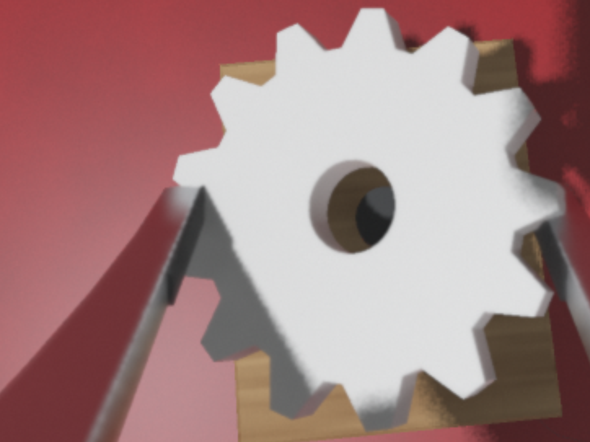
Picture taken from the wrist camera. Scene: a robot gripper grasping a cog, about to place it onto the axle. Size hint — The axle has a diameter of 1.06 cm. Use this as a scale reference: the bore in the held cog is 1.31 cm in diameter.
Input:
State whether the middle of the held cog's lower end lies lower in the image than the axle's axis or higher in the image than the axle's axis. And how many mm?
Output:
Higher, 0.1 mm

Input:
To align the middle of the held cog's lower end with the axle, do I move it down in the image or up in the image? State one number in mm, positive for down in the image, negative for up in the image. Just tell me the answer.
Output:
0.1

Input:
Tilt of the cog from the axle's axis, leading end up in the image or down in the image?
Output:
Down
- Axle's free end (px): [385, 217]
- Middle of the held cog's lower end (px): [368, 211]
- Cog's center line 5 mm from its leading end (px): [357, 207]
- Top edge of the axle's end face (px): [385, 186]
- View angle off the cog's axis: 18.7 deg
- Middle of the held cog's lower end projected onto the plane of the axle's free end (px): [368, 217]
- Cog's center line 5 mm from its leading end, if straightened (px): [368, 209]
